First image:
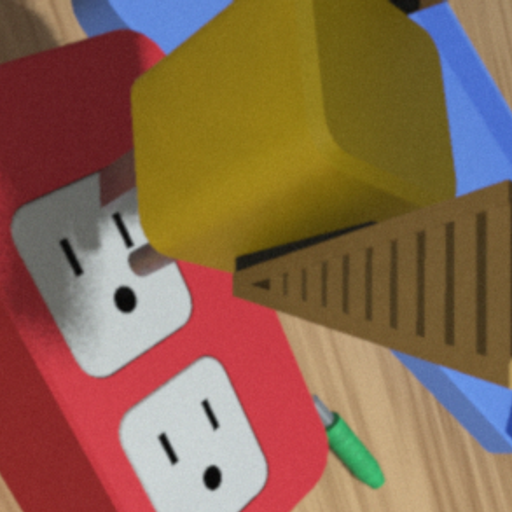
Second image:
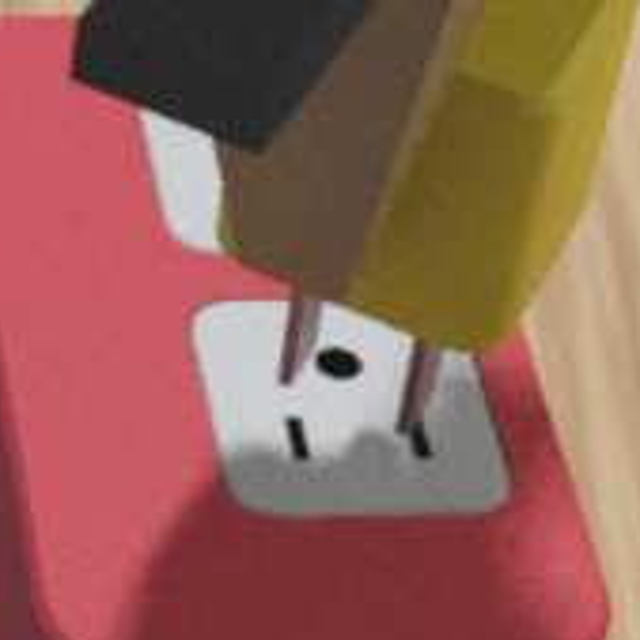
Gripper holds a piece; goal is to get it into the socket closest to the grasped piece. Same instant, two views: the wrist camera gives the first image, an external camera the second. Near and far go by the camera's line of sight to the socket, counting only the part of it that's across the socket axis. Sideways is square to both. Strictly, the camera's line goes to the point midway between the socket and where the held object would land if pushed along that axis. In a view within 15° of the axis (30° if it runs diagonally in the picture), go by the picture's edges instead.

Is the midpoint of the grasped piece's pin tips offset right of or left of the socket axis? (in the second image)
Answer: Right
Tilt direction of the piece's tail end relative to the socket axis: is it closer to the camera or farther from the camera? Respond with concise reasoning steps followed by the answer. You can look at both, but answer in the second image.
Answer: If it were straight, the piece would be seen about 49° from end-on
It's seen about 41° from end-on
Its tail end leans 49 - 41 = 8° closer to the camera, so its tip points farther from the camera
Answer: Closer
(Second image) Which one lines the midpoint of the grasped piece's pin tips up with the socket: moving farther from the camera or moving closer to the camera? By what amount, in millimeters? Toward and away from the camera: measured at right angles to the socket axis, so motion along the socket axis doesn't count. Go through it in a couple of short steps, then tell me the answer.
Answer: The second image: tip at (375, 356), socket at (348, 402)
The first image: tip at (135, 231), socket at (111, 270)
Let g be the gap along the axis, d the offset away from the second image's camera, and s the offset to the right in the second image
s ≈ 1.6 mm
In the second image it looks 5.1 mm out along the axis: 0.75 g + 0.67 d = 5.1
In the first image it looks -5.0 mm across the axis (down is positive): 0.98 d - 0.18 s = -5.0
Solving: g = 11.1 mm, d = -4.8 mm
Answer: 4.8 mm farther
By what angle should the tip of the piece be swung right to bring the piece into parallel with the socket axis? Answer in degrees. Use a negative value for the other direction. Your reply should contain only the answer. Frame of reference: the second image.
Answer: -2
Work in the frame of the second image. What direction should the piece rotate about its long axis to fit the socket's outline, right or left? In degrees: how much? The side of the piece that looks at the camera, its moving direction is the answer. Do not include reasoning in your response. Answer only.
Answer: 34° right
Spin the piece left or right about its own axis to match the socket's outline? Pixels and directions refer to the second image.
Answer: Right
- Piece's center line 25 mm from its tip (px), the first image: (237, 172)
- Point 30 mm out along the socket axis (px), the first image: (222, 236)
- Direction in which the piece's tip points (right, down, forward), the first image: [-0.69, 0.17, 0.70]
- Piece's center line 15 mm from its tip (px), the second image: (395, 252)
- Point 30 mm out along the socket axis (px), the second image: (404, 173)
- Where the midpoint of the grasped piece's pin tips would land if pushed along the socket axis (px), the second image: (356, 436)
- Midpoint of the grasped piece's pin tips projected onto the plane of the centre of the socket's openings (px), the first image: (99, 243)
